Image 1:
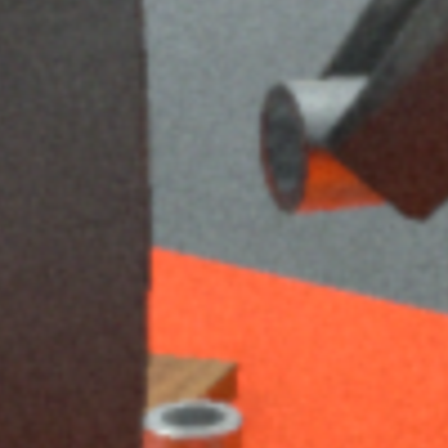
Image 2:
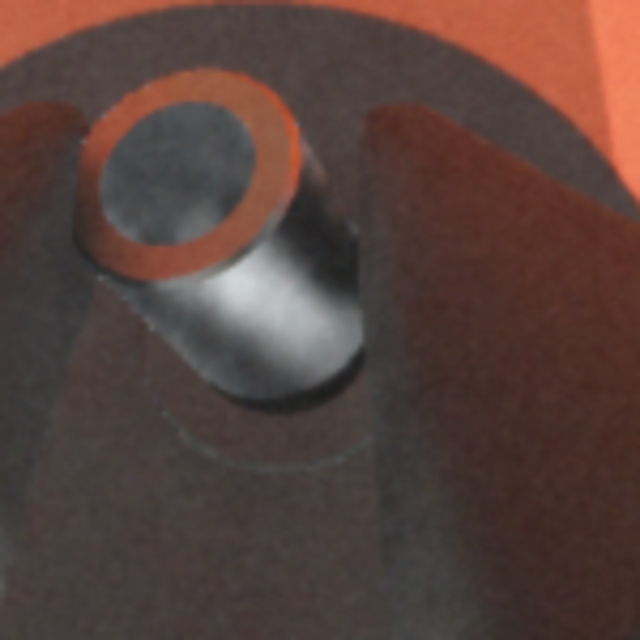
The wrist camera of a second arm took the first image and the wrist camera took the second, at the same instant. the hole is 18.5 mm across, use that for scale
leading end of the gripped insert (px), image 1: (283, 148)
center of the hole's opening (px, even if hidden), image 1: (128, 195)
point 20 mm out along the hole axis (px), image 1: (273, 189)
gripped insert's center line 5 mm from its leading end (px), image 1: (316, 145)
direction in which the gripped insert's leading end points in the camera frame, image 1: [-0.89, 0.05, -0.45]
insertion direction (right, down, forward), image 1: [-0.97, 0.01, -0.24]
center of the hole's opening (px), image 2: (282, 331)
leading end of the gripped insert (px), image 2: (274, 298)
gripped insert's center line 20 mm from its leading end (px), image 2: (188, 187)
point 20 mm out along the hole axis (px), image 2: (261, 242)
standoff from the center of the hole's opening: 21 mm
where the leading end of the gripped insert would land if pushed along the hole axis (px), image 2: (295, 386)
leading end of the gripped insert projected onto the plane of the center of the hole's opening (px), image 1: (129, 153)
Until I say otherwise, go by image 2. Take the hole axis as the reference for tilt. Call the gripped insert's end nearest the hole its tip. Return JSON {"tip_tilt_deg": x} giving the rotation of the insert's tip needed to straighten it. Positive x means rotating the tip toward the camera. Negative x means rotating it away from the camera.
{"tip_tilt_deg": -3}
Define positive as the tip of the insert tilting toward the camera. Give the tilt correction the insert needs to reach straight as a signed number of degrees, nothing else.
-3
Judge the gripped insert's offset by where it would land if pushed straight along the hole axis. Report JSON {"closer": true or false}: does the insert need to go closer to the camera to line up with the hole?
{"closer": false}
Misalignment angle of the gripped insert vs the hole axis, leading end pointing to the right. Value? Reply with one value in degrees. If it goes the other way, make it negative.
12
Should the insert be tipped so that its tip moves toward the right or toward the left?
Its tip should move toward the left.
